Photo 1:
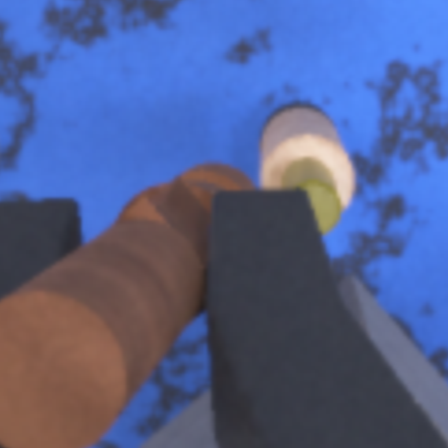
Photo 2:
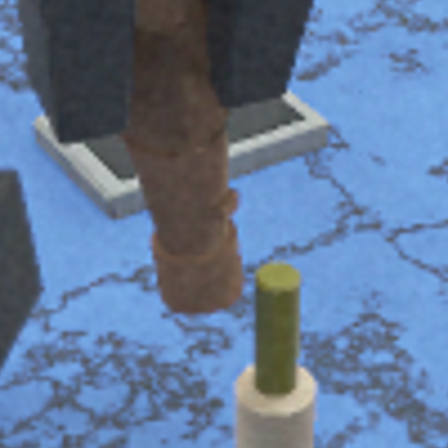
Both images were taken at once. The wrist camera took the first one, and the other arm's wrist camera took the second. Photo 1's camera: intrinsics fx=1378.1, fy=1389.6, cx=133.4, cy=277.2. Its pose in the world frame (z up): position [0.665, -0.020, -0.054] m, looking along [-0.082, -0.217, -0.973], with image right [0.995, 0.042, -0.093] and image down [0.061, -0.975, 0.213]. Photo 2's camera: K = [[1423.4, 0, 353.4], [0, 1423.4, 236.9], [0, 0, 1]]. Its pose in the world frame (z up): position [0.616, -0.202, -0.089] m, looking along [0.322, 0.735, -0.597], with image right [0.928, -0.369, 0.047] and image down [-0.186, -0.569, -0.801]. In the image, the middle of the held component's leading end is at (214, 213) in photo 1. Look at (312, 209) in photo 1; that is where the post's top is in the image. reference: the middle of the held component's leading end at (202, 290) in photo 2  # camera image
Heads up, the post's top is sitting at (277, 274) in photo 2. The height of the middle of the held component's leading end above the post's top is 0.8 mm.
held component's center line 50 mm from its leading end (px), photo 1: (131, 291)
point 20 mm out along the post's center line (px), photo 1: (318, 240)
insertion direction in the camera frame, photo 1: [0.09, -0.21, 0.97]
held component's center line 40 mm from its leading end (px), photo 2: (161, 45)
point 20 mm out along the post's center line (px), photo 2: (279, 160)
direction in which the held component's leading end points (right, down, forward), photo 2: [0.06, 0.79, 0.61]
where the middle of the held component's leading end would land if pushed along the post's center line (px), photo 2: (202, 294)
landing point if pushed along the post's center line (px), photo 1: (214, 212)
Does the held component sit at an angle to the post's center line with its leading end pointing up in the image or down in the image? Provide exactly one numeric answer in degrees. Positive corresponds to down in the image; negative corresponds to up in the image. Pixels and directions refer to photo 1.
2
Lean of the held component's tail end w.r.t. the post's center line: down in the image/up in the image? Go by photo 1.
up
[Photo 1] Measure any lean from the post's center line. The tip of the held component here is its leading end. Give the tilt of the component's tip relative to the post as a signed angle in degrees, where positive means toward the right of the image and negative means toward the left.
+6°
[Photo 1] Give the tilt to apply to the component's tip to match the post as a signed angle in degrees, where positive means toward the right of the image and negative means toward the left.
-6°
